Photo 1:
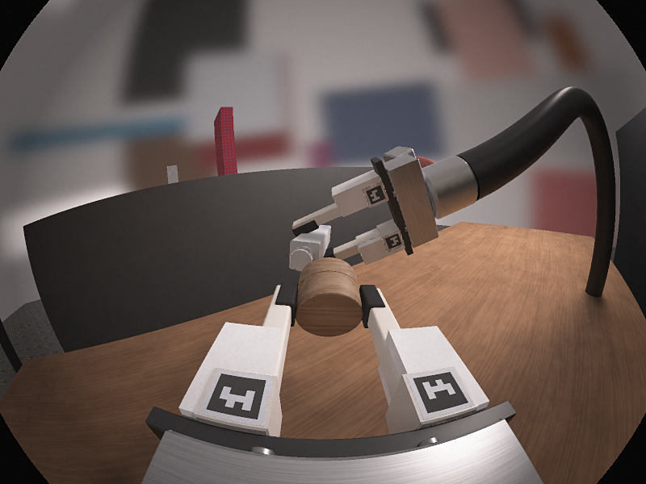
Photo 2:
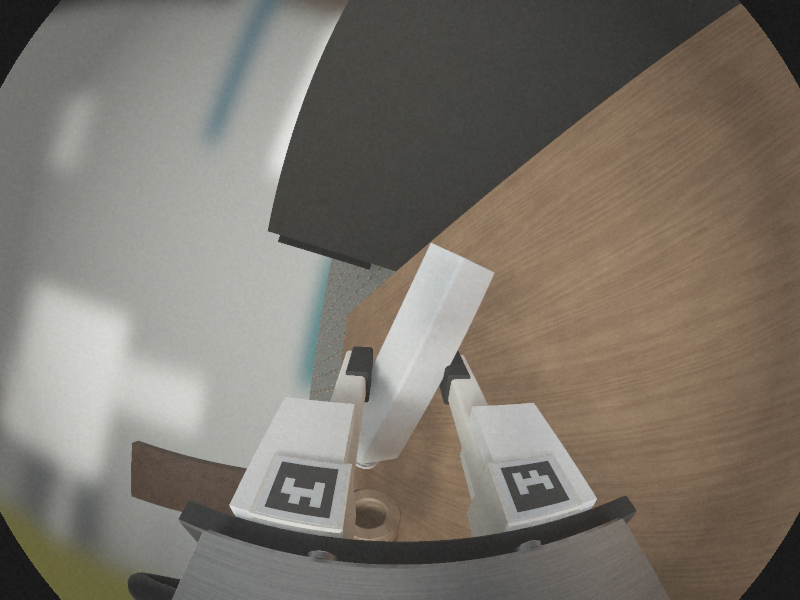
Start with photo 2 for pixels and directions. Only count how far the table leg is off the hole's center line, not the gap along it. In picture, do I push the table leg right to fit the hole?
Yes

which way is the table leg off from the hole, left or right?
left

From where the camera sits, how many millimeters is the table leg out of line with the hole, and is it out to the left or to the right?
2.0 mm, to the left

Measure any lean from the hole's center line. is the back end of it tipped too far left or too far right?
right

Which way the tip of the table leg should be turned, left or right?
It should be turned to the right.

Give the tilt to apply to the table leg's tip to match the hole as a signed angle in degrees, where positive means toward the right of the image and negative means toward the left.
+19.7°

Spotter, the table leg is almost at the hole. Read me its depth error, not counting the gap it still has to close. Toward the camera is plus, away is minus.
-17.8 mm

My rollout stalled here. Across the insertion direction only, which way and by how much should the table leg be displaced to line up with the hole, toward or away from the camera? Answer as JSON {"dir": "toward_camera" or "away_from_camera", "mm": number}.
{"dir": "toward_camera", "mm": 17.8}
